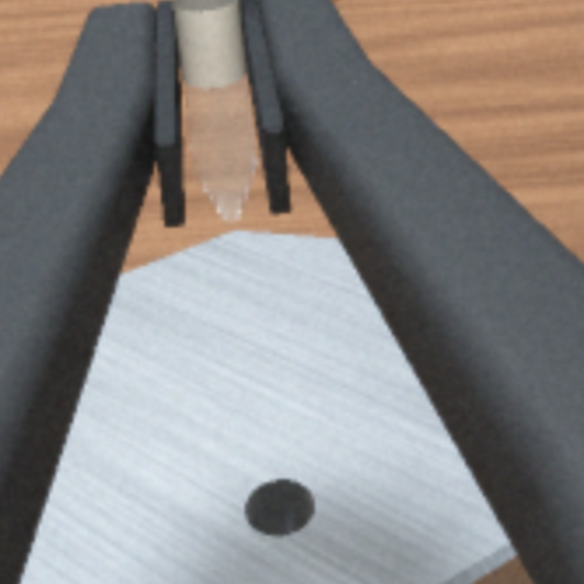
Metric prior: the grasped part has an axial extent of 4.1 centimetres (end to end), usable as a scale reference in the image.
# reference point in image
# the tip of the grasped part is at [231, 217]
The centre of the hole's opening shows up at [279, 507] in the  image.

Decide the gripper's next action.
Shift the grasped part 2.4 mm to the right and 6.1 mm toward the viewer. Then guide it straight in.

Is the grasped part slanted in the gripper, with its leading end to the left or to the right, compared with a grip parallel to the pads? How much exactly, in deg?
Right, 1 degree
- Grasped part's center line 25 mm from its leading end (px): [210, 36]
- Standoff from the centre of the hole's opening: 38.9 mm
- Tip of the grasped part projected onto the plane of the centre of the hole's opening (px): [258, 474]
